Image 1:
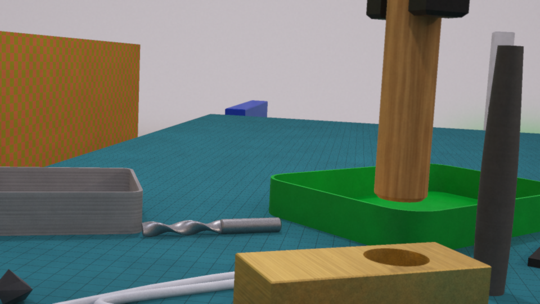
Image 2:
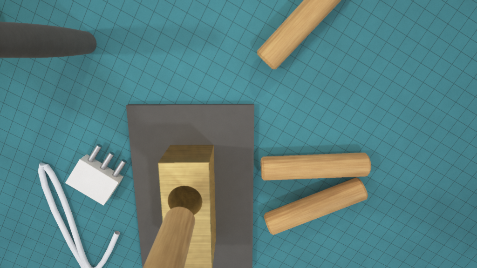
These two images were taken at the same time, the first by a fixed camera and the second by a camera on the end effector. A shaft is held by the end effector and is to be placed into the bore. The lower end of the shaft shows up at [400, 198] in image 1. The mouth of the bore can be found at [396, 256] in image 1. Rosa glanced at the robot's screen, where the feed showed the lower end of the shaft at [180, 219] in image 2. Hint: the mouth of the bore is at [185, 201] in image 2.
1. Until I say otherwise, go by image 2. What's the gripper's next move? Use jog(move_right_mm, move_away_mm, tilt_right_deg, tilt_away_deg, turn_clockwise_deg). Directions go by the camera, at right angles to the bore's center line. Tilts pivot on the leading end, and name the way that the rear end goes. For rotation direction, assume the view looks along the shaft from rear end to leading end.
jog(-0.8, -0.4, 0, 0, 0)
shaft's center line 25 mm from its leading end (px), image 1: [405, 133]
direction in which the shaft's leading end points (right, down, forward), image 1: [-0.05, 0.99, 0.13]
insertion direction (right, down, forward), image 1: [-0.05, 0.99, 0.13]
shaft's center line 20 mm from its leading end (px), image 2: [174, 236]
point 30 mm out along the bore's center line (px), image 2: [177, 223]
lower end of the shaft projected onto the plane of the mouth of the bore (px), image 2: [185, 202]
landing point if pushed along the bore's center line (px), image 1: [395, 257]
